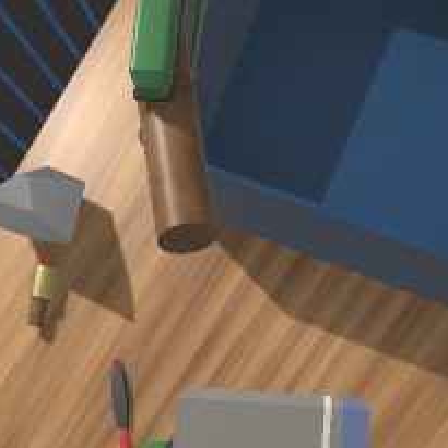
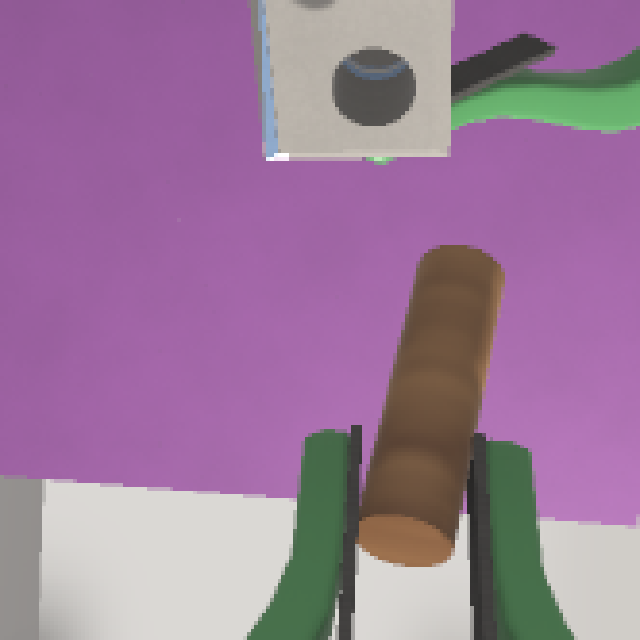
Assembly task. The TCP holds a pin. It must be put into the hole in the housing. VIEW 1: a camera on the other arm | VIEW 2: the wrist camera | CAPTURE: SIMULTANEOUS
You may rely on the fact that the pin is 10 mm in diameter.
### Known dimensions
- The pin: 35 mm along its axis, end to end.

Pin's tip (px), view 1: (187, 239)
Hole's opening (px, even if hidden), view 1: (240, 394)
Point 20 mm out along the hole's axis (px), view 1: (248, 282)
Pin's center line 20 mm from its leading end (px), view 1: (171, 130)
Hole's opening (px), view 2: (373, 88)
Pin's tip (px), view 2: (460, 275)
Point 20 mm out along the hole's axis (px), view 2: (369, 176)
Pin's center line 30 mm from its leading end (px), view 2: (412, 499)
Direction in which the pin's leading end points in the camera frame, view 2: [0.22, -0.83, 0.52]
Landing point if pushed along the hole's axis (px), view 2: (455, 164)
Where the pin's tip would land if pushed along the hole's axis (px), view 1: (177, 383)

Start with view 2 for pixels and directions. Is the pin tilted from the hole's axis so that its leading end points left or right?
Right

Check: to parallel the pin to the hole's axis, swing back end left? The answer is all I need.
No

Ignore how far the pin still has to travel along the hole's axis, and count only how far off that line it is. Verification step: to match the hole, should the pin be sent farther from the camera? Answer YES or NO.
NO

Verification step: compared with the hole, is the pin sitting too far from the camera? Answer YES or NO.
YES

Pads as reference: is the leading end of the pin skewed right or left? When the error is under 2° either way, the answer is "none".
Right

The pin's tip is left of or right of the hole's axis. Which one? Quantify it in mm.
Right, 10 mm

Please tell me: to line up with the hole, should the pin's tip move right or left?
Left

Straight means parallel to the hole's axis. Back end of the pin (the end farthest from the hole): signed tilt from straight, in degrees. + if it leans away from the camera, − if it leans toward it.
13°

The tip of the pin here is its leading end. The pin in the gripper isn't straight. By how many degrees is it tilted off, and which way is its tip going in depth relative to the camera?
13°, tip toward the camera
